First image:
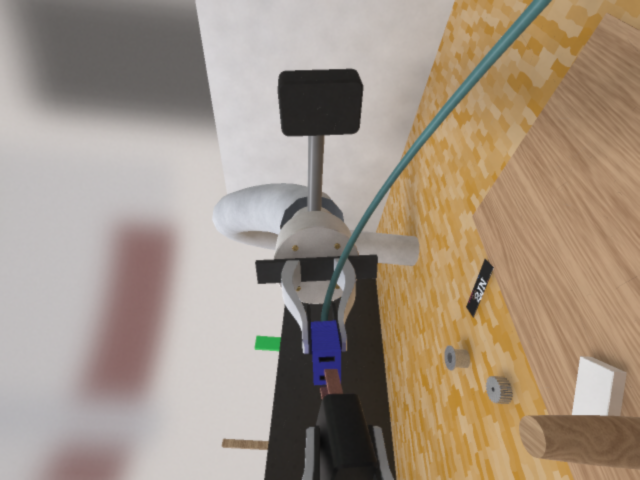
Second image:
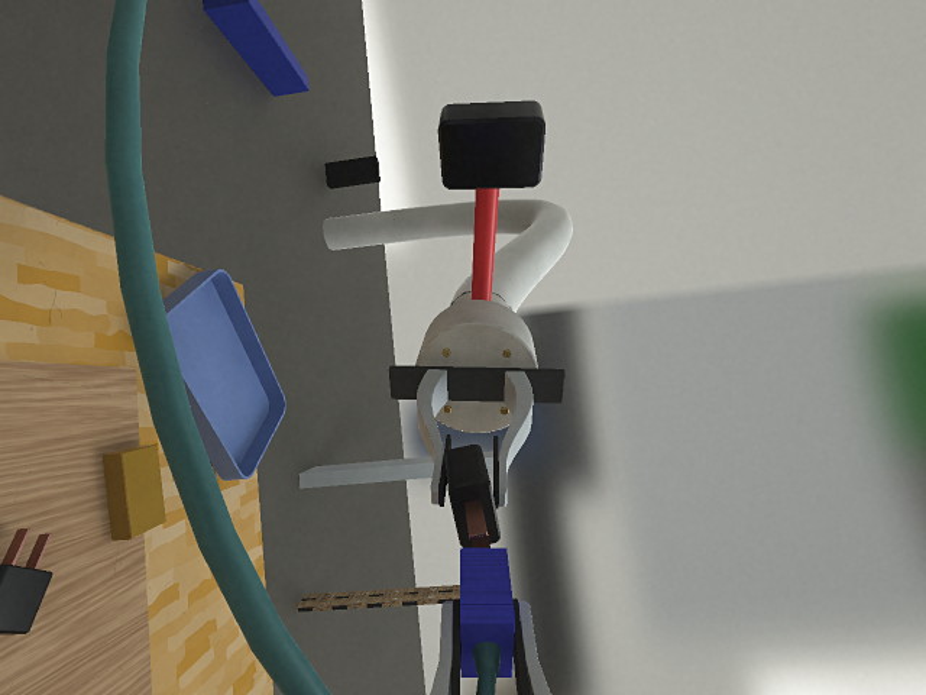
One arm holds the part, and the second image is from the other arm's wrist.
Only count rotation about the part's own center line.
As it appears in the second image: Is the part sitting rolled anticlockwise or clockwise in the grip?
anticlockwise
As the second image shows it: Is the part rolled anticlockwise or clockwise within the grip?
anticlockwise
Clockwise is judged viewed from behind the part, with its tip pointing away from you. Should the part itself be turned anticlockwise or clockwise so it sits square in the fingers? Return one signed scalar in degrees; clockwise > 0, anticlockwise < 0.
-11
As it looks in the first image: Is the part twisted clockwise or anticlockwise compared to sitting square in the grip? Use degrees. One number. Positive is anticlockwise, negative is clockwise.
-11
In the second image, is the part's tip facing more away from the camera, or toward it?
toward
